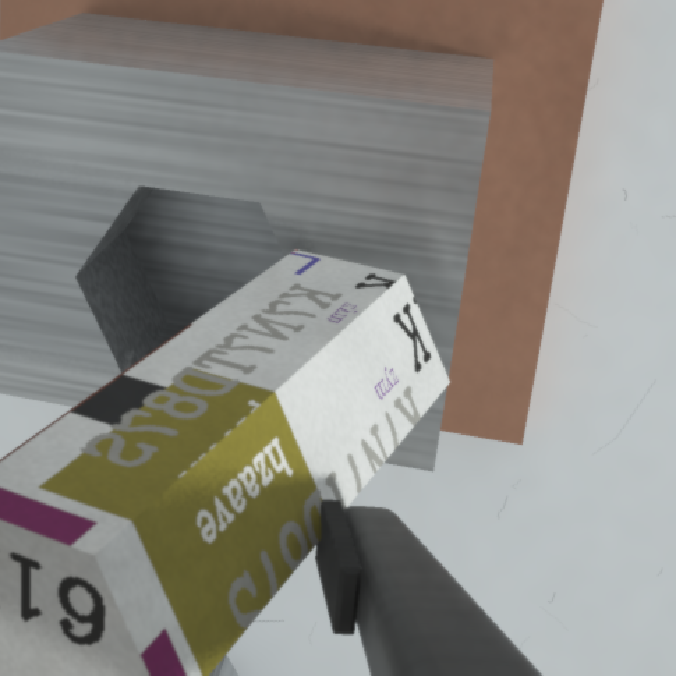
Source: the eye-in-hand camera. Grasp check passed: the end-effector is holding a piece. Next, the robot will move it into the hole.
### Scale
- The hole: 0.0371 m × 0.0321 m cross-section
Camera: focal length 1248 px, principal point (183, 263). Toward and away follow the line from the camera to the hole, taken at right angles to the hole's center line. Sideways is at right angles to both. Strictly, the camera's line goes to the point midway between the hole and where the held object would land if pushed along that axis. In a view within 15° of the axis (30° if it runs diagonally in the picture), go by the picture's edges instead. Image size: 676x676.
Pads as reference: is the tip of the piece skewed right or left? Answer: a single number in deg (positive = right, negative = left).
30
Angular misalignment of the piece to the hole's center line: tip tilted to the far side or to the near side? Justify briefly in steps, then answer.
If it were straight, the piece would be seen about 22° from end-on
It's seen about 32° from end-on
Its rear end leans 32 - 22 = 10° to the far side, so its tip points to the near side
=> near side
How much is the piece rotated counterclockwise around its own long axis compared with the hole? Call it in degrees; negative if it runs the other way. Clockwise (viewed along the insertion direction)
1
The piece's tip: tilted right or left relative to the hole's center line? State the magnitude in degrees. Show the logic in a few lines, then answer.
Tip at (340, 353)
50 mm back along its center line: (168, 515)
If it were straight, that would be at (283, 519)
The difference has a component of 102.4 px left
At about 9.14 px/mm, that's 102.4 / 9.14 = 11.2 mm
Its rear end leans asin(11.2 / 50) = 13° that way, so its tip points right
=> right, 13 degrees
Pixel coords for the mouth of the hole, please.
(190, 295)
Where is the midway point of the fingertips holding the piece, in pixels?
(123, 517)
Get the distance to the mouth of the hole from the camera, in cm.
19.1 cm
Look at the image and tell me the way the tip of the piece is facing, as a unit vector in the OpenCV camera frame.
[0.49, -0.30, 0.82]
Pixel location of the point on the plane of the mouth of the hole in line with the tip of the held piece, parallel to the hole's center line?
(345, 337)
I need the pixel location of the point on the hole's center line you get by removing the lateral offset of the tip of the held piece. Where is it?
(180, 308)
